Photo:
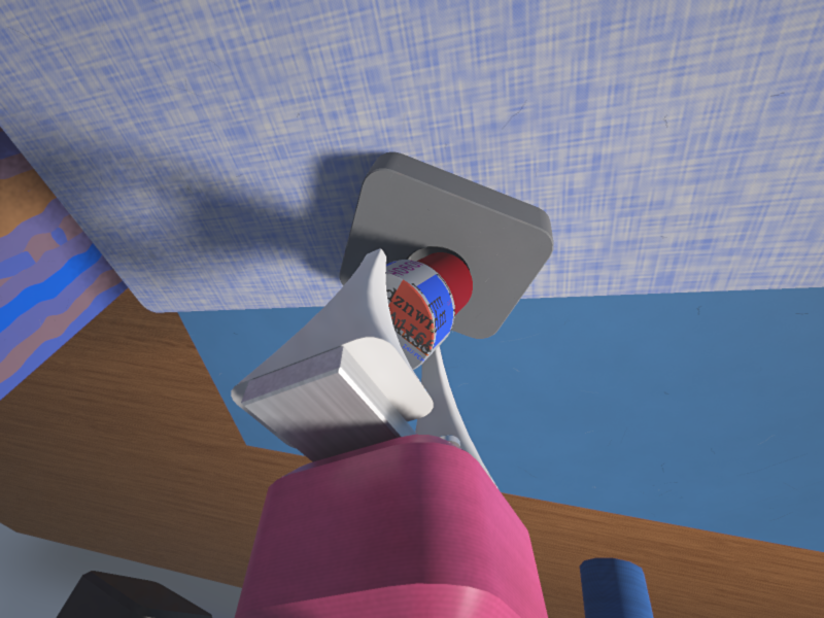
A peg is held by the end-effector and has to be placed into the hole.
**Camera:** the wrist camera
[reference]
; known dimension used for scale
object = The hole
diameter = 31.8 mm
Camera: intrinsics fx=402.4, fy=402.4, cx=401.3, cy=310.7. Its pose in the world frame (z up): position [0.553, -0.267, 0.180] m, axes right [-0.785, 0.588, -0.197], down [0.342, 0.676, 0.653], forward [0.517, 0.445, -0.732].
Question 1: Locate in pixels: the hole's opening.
(435, 275)
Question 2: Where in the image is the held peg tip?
(443, 282)
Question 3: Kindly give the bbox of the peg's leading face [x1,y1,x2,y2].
[418, 255, 469, 308]
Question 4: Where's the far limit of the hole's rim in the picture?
(430, 299)
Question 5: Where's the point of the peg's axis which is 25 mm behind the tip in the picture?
(422, 297)
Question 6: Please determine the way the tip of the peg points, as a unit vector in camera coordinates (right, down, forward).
[0.44, -0.31, 0.85]
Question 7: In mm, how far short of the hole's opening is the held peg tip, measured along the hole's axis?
7.9 mm
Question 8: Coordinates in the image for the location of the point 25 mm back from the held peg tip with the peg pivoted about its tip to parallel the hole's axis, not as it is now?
(436, 317)
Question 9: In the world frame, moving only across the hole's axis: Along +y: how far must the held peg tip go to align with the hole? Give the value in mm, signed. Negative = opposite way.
-1.0
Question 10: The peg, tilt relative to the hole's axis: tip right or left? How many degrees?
17° right
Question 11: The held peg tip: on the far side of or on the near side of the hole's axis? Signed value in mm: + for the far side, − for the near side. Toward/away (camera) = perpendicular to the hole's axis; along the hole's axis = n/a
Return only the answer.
-2.7
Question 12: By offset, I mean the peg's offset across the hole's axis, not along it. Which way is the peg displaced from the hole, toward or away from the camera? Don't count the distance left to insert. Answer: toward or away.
toward
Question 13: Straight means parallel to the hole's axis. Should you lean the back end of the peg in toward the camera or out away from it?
away
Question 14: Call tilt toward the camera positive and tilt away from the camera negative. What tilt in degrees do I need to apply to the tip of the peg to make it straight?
+19°
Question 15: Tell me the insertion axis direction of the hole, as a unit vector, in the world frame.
[0.00, 0.00, -1.00]
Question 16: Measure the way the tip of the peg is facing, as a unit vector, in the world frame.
[-0.01, 0.43, -0.90]
